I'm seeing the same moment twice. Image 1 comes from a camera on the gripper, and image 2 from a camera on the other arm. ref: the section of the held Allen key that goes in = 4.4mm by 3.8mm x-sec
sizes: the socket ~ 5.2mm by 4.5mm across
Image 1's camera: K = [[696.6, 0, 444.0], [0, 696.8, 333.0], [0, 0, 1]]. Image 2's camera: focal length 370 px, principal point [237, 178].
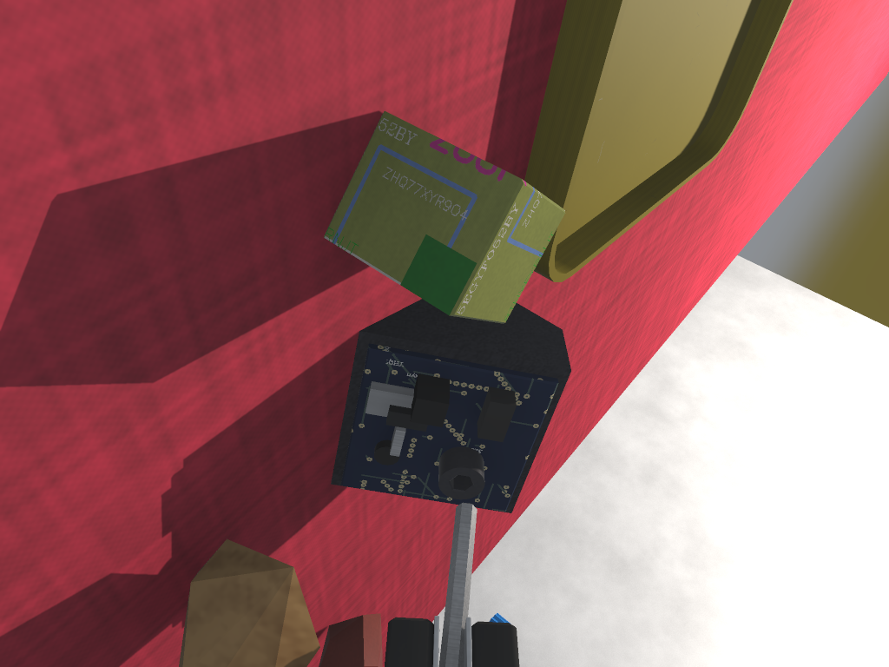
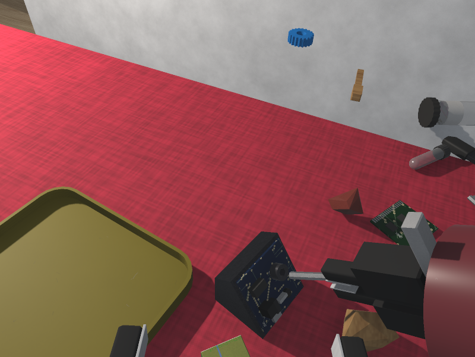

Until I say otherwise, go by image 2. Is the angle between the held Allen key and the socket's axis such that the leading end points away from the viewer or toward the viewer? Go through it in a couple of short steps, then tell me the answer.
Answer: Leading end at [290, 275]
10 mm back along its center line: [305, 275]
If it were straight, that would be at [303, 277]
The difference has a component of 2.2 px away from the viewer
At about 1.17 px/mm, that's 2.2 / 1.17 = 1.9 mm
Its rear end leans asin(1.9 / 10) = 11° that way, so its leading end points toward the viewer
Answer: Toward
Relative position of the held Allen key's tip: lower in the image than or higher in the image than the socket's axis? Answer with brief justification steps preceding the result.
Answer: Leading end at [290, 275], socket at [282, 272]
Gap along the axis ≈ 7.4 mm
Pushed straight in, it lands at [281, 273]
Its miss has a component of 1.1 px toward the bottom of the picture
Scale that way ≈ 1.73 px/mm
Offset = 1.1 / 1.73 = 0.6 mm
Answer: Lower
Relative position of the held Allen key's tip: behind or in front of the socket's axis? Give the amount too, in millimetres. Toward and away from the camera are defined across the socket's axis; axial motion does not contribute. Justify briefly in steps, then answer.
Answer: Image 2: leading end at [290, 275], socket at [282, 272]
Image 1: leading end at [466, 507], socket at [461, 483]
Let g be the gap along the axis, d the offset away from image 2's camera, and s the offset downward in image 2
s ≈ 0.6 mm
In image 2 it looks 4.5 mm out along the axis: 0.73 g + 0.68 d = 4.5
In image 1 it looks 1.0 mm across the axis (right is positive): -0.88 d - 0.47 s = 1.0
Solving: g = 7.5 mm, d = -1.5 mm
Answer: In front, 1.5 mm
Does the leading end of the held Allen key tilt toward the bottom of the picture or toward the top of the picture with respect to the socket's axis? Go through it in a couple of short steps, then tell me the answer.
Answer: Leading end at [290, 275]
10 mm back along its center line: [305, 275]
If it were straight, that would be at [303, 277]
The difference has a component of 2.6 px toward the top of the picture
At about 1.84 px/mm, that's 2.6 / 1.84 = 1.4 mm
Its rear end leans asin(1.4 / 10) = 8° that way, so its leading end points toward the bottom of the picture
Answer: Down
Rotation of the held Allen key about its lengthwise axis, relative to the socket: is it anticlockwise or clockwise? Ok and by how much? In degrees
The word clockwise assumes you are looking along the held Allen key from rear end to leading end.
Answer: Anticlockwise, 9°
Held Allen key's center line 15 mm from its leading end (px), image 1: [459, 577]
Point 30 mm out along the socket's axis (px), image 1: [462, 609]
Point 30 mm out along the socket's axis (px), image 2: [324, 280]
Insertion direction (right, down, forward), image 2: [-0.64, 0.05, 0.77]
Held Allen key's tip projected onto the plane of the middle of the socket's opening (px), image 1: [466, 479]
